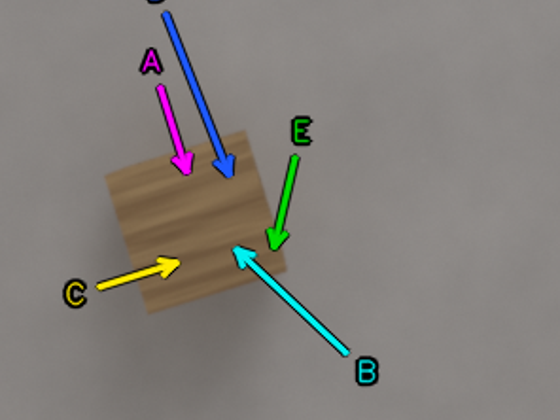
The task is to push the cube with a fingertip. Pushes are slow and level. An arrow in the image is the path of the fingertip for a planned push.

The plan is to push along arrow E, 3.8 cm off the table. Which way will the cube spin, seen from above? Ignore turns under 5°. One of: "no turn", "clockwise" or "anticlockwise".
clockwise
